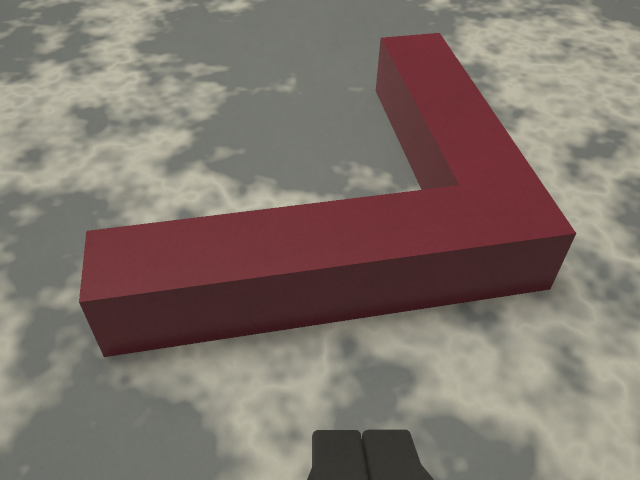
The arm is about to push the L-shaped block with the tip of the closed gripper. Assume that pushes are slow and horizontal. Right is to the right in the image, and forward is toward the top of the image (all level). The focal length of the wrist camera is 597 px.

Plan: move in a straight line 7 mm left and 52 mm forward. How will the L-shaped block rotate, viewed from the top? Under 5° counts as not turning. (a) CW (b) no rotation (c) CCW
a

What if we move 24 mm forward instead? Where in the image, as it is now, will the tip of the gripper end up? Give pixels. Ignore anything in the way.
[355, 341]

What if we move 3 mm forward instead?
[361, 430]

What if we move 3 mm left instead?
[346, 447]
